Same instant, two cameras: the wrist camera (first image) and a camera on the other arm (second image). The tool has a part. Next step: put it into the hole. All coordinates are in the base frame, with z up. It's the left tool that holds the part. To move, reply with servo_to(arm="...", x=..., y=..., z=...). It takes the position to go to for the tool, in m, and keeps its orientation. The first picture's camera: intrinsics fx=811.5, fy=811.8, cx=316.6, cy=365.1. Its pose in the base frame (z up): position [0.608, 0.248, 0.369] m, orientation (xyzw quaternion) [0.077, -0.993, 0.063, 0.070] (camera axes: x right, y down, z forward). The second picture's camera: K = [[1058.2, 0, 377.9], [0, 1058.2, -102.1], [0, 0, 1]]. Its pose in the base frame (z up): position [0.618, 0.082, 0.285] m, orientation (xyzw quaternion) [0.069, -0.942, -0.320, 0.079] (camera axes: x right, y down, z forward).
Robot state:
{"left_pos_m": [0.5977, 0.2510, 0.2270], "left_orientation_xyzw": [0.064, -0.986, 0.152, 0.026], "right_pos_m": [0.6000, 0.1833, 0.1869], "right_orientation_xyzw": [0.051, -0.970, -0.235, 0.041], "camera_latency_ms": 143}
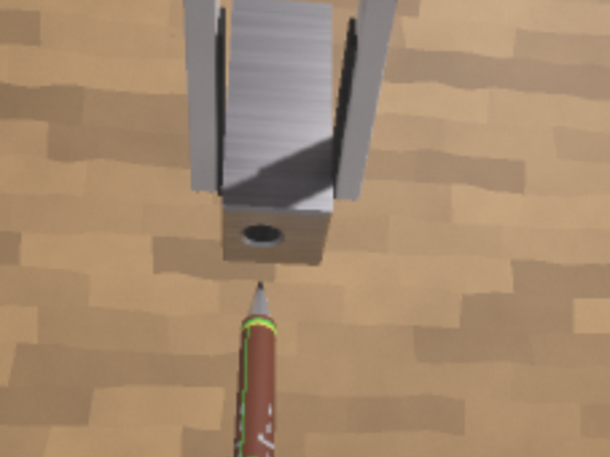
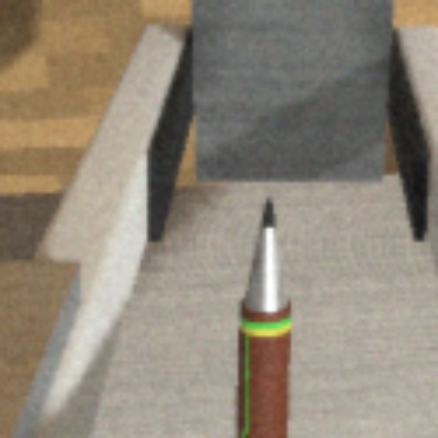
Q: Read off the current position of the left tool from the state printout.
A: [0.5977, 0.2510, 0.2270]

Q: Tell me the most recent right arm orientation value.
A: [0.051, -0.970, -0.235, 0.041]

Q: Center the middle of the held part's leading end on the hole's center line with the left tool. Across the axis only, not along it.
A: servo_to(arm="left", x=0.5977, y=0.2510, z=0.2269)

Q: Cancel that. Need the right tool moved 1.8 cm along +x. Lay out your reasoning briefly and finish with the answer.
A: Now at [0.6000, 0.1833, 0.1869]
Move by [0.0180, 0.0000, 0.0000]
x: 0.6000 + 0.0180 = 0.6180
y: 0.1833 + 0.0000 = 0.1833
z: 0.1869 + 0.0000 = 0.1869
Answer: servo_to(arm="right", x=0.6180, y=0.1833, z=0.1869)
